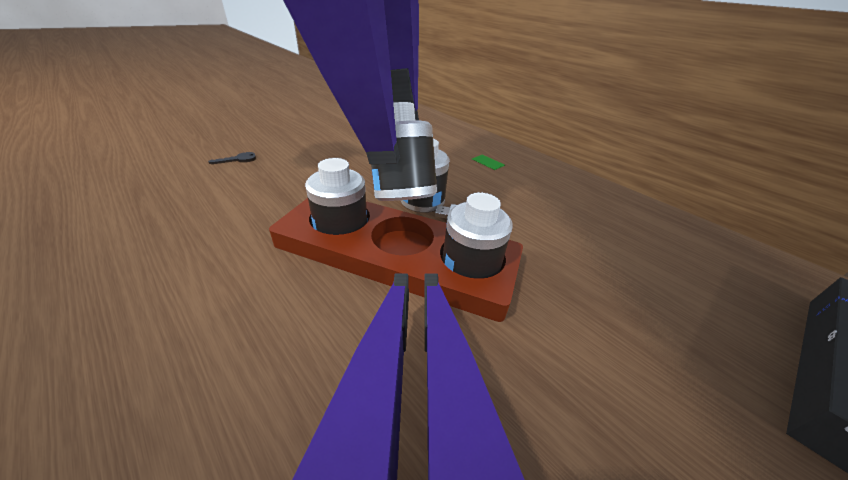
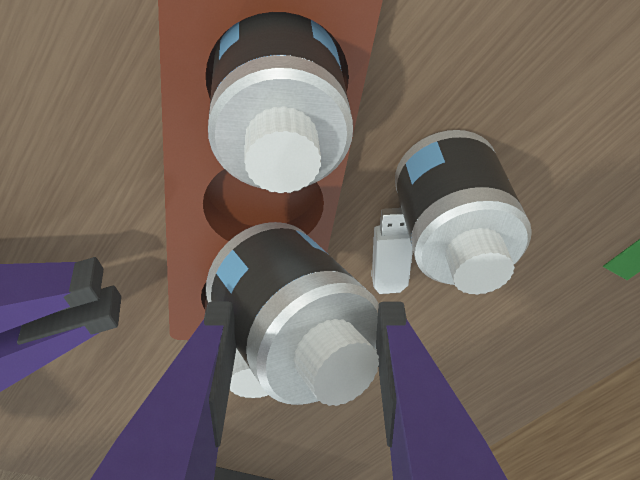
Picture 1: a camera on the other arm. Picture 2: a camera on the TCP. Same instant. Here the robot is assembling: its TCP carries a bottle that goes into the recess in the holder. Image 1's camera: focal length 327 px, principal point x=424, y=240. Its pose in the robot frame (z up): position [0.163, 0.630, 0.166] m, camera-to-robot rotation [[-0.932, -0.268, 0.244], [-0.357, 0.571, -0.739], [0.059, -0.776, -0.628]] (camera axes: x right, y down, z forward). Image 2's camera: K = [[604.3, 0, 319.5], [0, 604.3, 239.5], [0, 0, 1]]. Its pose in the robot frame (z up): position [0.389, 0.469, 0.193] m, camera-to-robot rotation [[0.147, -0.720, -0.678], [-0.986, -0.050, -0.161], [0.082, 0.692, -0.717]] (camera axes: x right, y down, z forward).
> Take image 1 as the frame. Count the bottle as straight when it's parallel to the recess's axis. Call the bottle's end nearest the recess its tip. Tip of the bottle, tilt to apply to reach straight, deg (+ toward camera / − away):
-27°
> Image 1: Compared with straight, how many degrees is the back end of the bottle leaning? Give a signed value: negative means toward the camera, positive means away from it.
+27°
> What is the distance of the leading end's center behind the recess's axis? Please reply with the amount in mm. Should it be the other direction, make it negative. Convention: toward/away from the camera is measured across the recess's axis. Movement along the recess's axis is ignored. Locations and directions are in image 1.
-2
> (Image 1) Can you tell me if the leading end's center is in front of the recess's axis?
yes
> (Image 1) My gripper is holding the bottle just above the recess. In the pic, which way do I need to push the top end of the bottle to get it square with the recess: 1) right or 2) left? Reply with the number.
1
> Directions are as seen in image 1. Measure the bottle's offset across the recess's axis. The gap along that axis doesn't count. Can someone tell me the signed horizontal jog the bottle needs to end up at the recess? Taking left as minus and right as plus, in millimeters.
-2 mm
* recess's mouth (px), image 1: x=402, y=234
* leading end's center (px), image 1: x=406, y=197
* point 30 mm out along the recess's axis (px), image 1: x=403, y=200
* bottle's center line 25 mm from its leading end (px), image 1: x=402, y=159
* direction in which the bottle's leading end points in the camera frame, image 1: [0.08, 0.97, 0.22]
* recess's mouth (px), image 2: x=263, y=206
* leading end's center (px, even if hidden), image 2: x=261, y=274
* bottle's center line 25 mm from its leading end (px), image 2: x=293, y=312
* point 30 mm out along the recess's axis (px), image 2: x=265, y=262
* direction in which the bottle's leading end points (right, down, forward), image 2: [-0.47, -0.42, 0.77]
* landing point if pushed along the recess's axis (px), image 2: x=260, y=211
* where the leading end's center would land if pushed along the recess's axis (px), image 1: x=405, y=236
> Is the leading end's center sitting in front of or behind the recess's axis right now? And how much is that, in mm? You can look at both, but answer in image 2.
behind, 2 mm
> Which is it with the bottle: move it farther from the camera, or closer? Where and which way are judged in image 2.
Move it closer to the camera, 2 mm.
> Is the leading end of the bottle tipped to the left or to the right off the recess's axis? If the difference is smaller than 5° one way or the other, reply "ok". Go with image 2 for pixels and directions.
left
